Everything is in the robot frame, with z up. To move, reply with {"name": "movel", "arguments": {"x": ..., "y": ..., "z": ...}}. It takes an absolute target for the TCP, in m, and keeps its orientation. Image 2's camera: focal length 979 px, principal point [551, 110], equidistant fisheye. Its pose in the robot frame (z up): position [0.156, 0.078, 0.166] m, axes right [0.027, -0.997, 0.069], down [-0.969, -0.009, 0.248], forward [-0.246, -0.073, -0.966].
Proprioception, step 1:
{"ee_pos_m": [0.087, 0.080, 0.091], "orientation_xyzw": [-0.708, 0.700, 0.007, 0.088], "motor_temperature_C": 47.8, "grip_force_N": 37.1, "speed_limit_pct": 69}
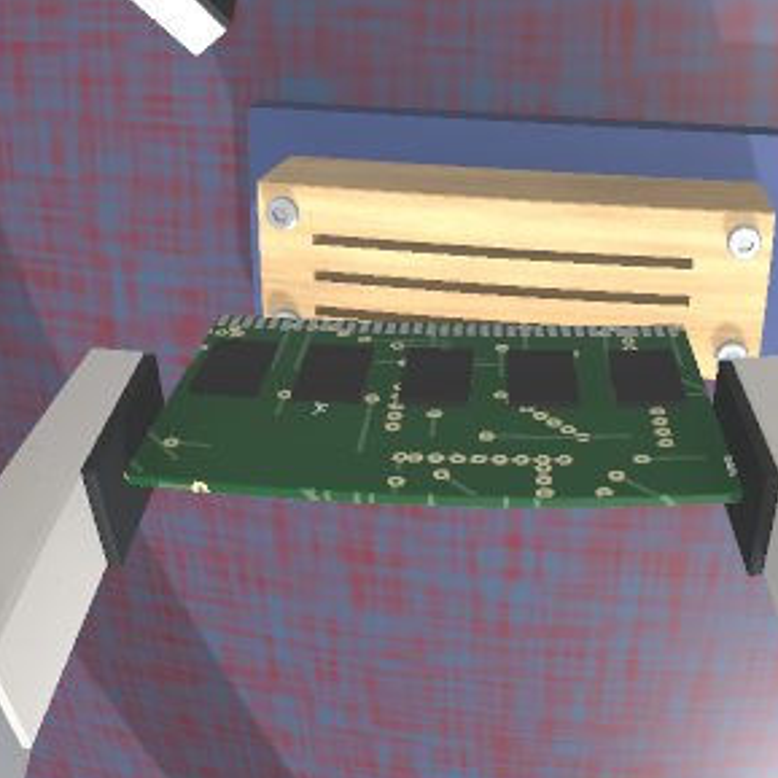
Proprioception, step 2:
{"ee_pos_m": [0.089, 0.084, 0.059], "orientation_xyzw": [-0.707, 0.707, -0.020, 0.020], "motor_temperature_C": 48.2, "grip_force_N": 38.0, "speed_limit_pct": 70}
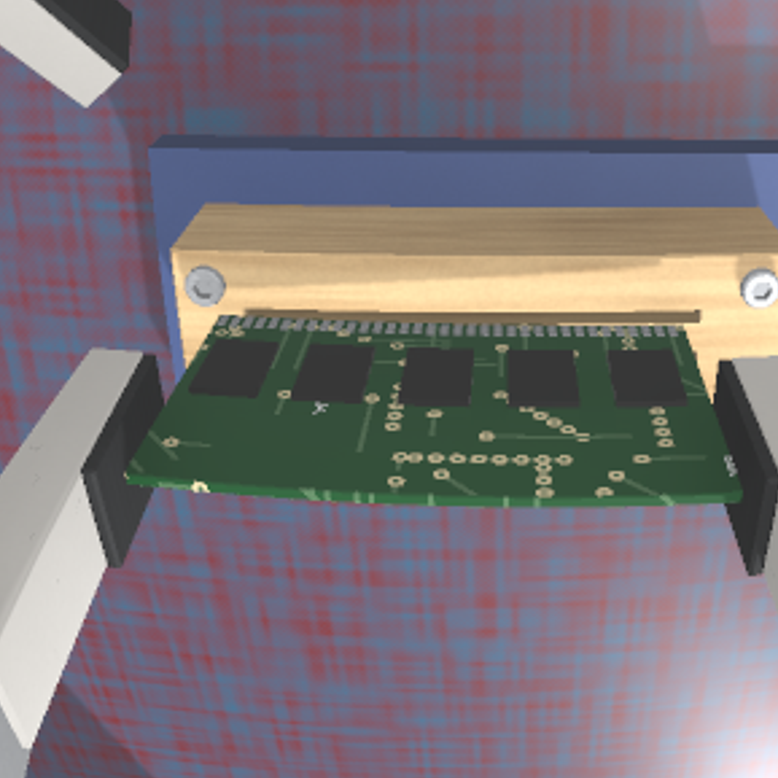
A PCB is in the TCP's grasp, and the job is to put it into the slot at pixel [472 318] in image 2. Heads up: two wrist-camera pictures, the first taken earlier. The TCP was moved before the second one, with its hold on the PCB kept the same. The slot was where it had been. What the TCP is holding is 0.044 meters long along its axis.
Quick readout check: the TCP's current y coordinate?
0.084

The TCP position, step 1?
[0.087, 0.080, 0.091]

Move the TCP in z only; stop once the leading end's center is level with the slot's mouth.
{"name": "movel", "arguments": {"x": 0.089, "y": 0.084, "z": 0.056}}

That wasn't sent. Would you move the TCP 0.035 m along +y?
{"name": "movel", "arguments": {"x": 0.089, "y": 0.119, "z": 0.059}}
